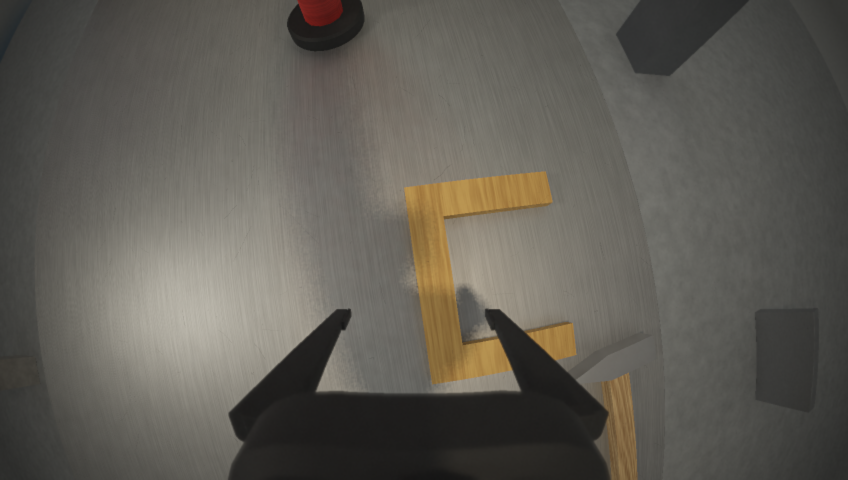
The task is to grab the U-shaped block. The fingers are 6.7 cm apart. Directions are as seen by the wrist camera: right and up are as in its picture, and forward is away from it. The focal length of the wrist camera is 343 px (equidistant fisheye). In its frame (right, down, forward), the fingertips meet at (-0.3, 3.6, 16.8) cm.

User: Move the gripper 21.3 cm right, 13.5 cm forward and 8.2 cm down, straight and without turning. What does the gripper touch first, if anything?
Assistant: The hammer

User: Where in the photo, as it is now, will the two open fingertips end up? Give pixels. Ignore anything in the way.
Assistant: (598, 356) and (648, 349)

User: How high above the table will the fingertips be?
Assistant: -1.4 cm

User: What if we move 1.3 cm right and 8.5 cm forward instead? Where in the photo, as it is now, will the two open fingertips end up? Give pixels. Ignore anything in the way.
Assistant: (392, 288) and (482, 288)

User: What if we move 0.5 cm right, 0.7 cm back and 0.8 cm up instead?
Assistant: (357, 300) and (497, 299)
